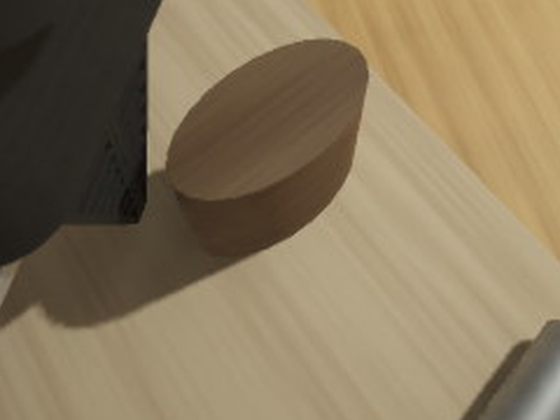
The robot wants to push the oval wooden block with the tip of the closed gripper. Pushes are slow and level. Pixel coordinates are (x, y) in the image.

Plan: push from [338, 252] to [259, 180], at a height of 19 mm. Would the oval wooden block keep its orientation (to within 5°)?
No
